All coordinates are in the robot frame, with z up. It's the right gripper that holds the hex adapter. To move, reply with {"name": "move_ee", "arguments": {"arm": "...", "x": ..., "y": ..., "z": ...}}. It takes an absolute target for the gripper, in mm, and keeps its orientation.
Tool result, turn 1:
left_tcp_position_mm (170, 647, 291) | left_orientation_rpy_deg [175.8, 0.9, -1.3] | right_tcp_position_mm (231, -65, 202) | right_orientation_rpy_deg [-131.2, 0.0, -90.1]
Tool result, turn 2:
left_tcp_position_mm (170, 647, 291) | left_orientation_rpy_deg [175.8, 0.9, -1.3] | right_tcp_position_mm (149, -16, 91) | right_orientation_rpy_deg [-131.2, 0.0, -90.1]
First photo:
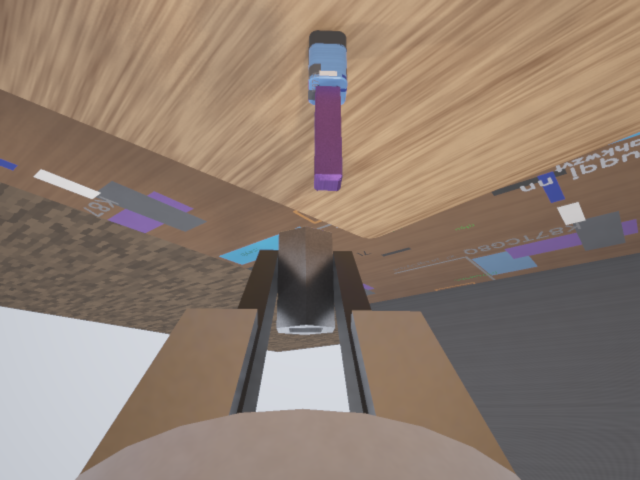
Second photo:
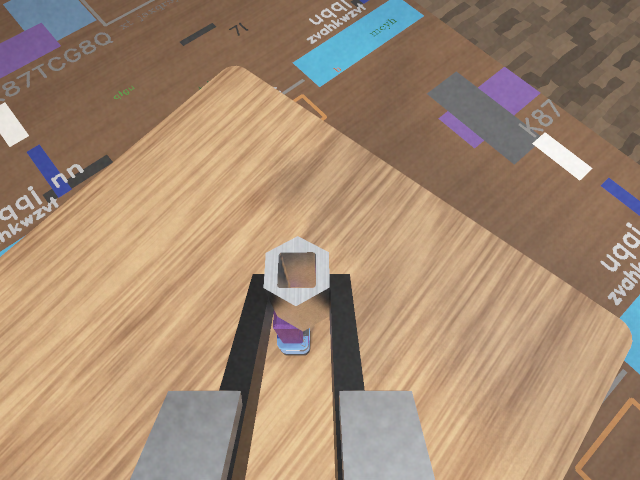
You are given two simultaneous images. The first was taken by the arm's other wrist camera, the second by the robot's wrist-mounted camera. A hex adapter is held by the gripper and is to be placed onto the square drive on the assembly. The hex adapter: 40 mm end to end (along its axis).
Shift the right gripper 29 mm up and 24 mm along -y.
{"name": "move_ee", "arguments": {"arm": "right", "x": 149, "y": -40, "z": 120}}
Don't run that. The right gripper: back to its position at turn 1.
{"name": "move_ee", "arguments": {"arm": "right", "x": 231, "y": -65, "z": 202}}
